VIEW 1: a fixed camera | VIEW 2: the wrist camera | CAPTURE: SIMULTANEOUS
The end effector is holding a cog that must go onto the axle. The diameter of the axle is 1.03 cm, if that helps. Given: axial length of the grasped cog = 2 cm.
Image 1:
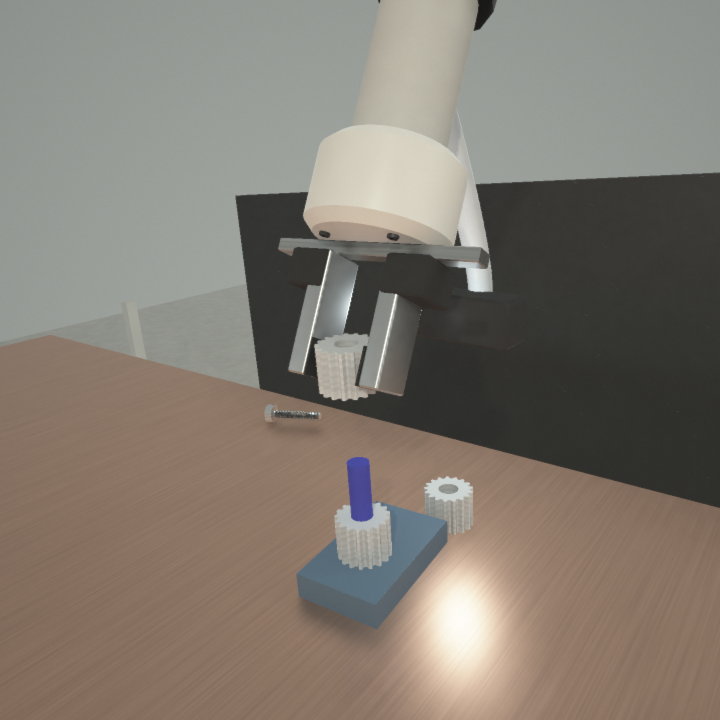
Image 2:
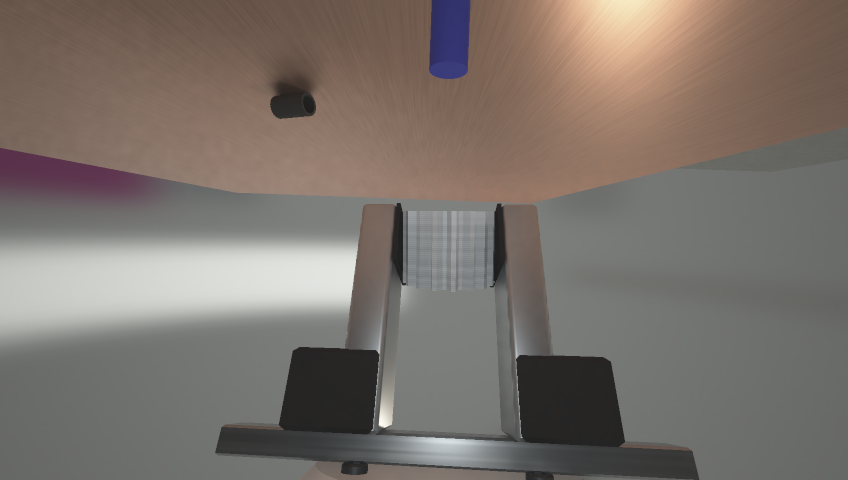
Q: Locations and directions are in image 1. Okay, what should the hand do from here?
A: Swing the cog's rear end 3° away from the camera, pivoting on its leading end. Move the cog 1 mm right and 4 mm away from the camera. Then slide it straight on.
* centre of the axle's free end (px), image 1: [358, 462]
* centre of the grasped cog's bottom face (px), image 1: [349, 387]
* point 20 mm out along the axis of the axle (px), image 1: [354, 421]
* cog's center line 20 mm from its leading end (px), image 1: [345, 343]
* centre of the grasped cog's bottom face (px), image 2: [448, 211]
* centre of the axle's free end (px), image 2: [448, 70]
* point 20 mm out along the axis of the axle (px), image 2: [445, 146]
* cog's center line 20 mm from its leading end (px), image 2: [448, 281]
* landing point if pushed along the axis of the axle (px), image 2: [454, 77]
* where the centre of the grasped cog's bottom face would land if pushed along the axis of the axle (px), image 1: [355, 466]
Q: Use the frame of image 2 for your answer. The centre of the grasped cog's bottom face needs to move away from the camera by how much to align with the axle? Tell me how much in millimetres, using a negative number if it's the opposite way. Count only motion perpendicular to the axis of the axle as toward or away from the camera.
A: -4
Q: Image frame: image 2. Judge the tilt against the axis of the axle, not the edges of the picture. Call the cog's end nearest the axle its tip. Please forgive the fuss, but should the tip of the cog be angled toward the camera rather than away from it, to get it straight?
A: No
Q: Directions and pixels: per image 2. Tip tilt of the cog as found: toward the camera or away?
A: As found, the tip is tilted 3° toward the camera.
